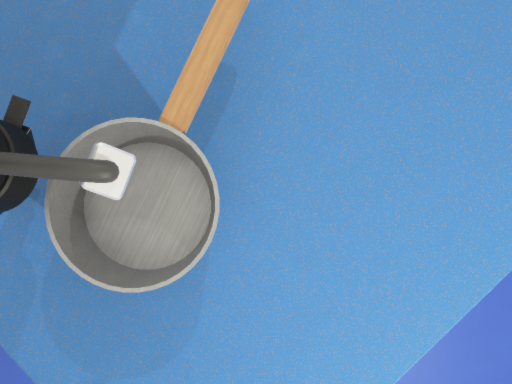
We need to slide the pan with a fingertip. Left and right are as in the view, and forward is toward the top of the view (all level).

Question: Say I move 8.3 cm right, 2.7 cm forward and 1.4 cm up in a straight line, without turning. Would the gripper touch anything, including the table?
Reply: Yes
